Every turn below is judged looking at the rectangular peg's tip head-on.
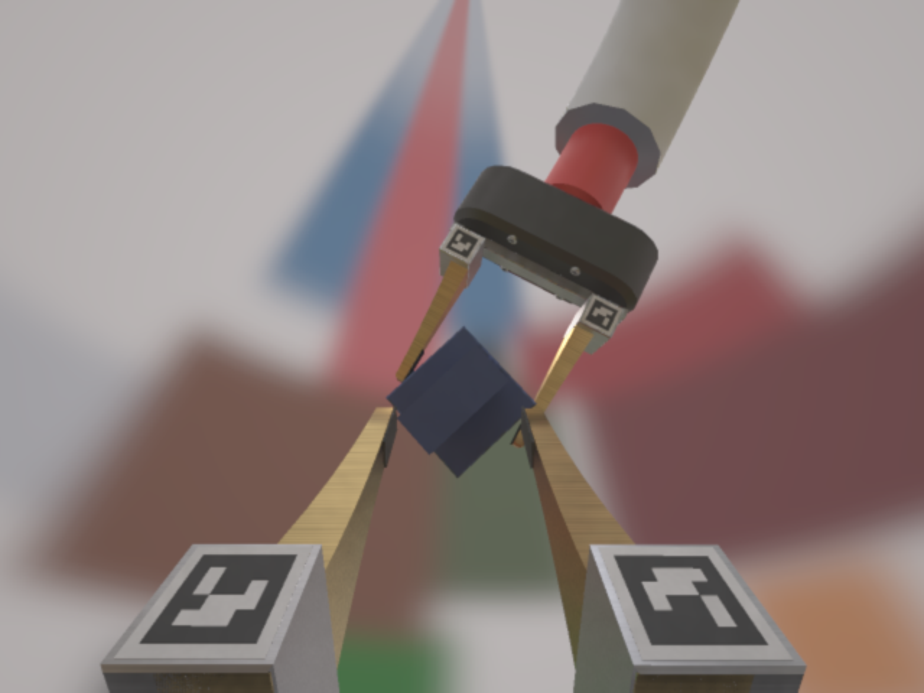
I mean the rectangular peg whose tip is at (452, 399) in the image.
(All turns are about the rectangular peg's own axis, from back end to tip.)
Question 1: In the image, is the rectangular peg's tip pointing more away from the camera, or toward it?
Toward

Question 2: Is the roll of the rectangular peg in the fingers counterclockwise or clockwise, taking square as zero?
Clockwise

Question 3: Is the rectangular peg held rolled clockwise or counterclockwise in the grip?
Clockwise
